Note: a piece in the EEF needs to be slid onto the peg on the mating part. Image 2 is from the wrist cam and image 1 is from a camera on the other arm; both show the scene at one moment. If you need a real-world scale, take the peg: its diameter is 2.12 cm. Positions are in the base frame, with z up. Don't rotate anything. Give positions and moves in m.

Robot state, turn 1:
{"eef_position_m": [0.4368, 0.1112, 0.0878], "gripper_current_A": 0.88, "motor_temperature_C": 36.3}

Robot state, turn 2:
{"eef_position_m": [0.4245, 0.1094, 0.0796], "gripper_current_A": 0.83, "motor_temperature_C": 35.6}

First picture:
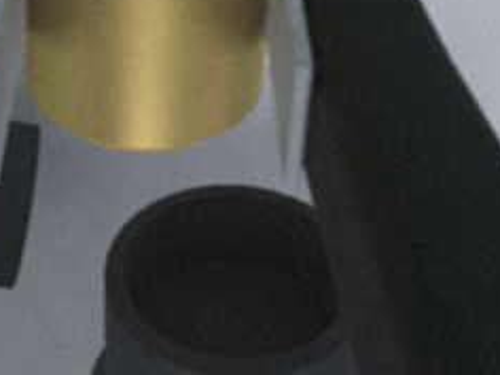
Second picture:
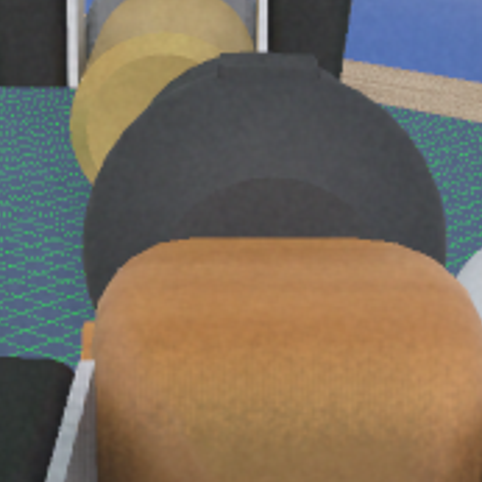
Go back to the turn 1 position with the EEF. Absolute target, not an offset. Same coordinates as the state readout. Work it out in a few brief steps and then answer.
Now at [0.4245, 0.1094, 0.0796]
Move by [0.0123, 0.0018, 0.0082]
x: 0.4245 + 0.0123 = 0.4368
y: 0.1094 + 0.0018 = 0.1112
z: 0.0796 + 0.0082 = 0.0878
So: [0.4368, 0.1112, 0.0878]
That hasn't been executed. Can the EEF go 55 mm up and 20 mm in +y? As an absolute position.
[0.4245, 0.1294, 0.1346]
